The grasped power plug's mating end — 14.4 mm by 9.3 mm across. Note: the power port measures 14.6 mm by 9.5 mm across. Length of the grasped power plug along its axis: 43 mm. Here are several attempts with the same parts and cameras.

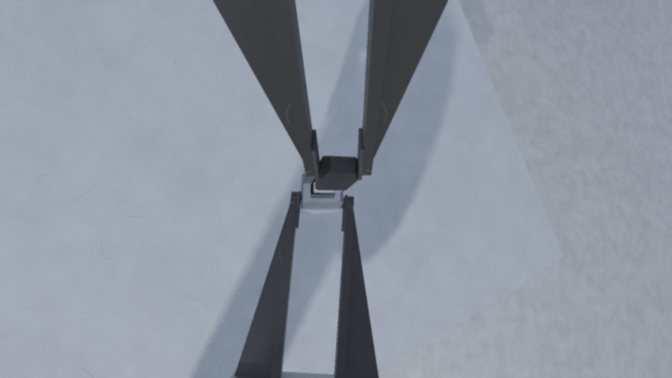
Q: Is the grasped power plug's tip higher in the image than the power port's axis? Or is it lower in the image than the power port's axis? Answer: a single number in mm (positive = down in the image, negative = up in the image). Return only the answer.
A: 1.1
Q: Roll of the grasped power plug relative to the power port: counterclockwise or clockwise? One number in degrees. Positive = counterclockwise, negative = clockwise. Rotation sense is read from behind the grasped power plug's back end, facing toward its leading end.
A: 0
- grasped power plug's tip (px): (326, 185)

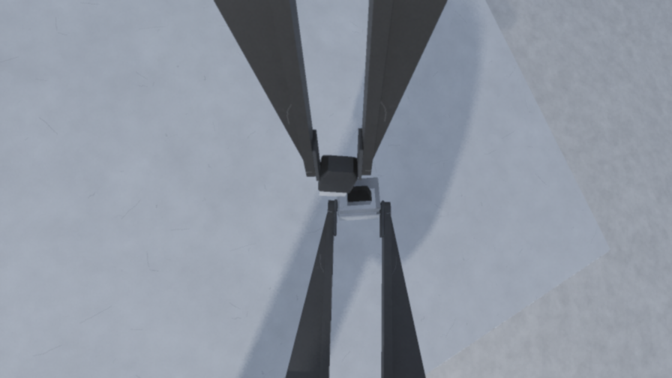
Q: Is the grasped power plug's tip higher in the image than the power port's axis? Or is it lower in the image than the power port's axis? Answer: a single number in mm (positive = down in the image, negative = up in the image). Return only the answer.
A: -1.2
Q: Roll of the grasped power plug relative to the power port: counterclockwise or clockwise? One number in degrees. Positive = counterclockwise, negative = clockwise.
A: -5
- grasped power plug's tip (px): (332, 188)

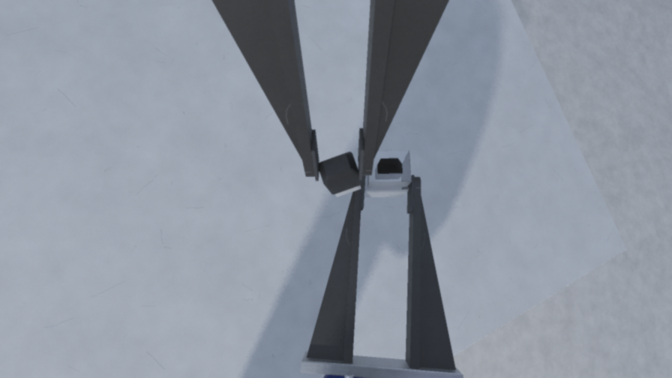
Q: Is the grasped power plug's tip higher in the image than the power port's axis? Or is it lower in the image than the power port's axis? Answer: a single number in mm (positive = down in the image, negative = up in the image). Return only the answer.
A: 11.8
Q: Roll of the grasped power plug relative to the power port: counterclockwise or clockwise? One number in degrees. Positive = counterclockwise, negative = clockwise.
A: 17
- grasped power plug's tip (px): (346, 185)

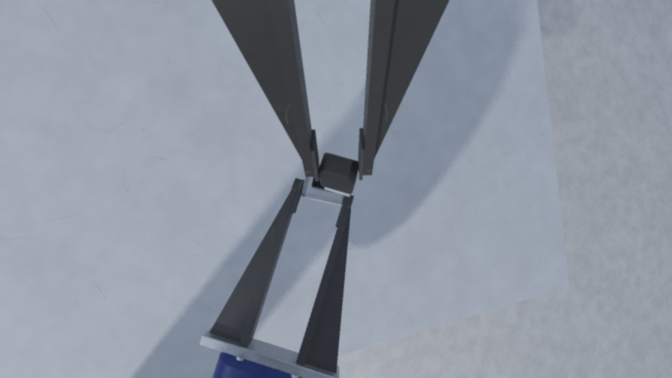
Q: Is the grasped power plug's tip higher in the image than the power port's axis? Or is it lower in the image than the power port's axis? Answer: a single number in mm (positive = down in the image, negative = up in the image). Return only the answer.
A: 3.6
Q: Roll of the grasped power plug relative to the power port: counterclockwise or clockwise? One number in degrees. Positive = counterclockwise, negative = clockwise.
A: -5
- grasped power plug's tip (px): (339, 185)

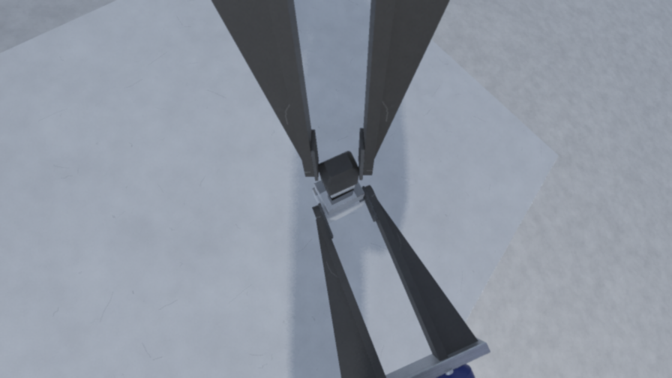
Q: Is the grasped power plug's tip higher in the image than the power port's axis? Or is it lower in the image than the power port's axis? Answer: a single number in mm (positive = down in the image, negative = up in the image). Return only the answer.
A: 0.0
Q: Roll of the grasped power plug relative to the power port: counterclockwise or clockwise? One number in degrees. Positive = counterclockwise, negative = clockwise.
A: -2
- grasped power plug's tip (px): (339, 185)

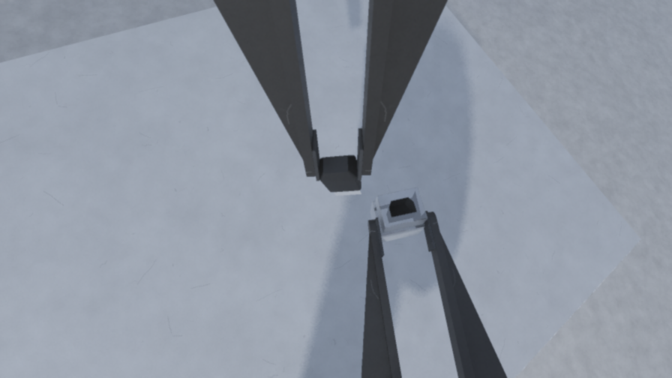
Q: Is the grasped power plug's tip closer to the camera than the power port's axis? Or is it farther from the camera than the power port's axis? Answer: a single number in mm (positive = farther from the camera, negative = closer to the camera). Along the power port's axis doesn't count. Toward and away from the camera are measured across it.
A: 4.4
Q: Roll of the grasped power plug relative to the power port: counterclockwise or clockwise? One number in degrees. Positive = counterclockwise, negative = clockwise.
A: -11
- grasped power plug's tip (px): (348, 187)

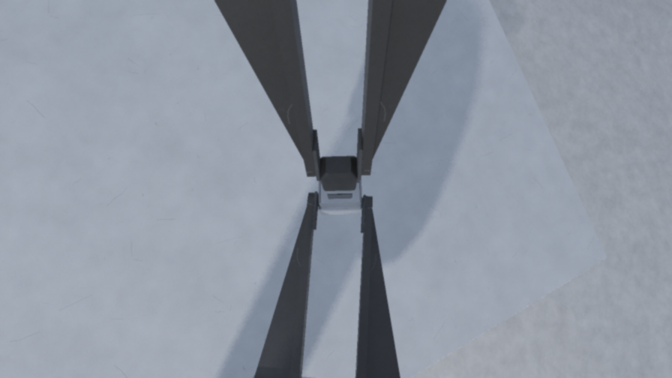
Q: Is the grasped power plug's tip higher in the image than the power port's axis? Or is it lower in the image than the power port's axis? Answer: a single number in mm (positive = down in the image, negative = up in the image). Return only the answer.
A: 0.0
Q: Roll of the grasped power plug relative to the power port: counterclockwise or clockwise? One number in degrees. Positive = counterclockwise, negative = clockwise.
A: 0
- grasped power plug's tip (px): (339, 185)

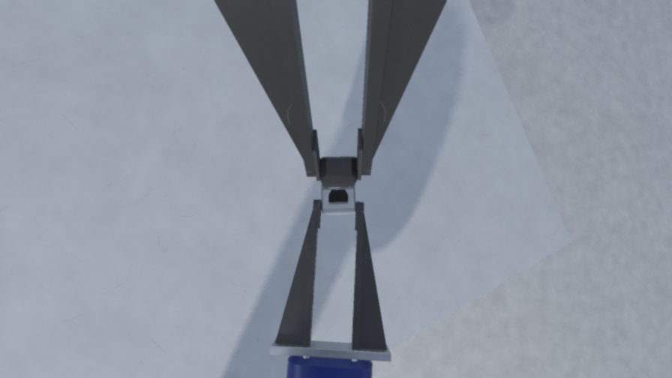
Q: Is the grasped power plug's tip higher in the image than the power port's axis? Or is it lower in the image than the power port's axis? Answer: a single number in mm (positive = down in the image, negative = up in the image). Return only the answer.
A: -1.8
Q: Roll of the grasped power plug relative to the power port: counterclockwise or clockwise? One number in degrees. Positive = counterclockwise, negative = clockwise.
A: -1
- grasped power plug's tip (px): (337, 179)
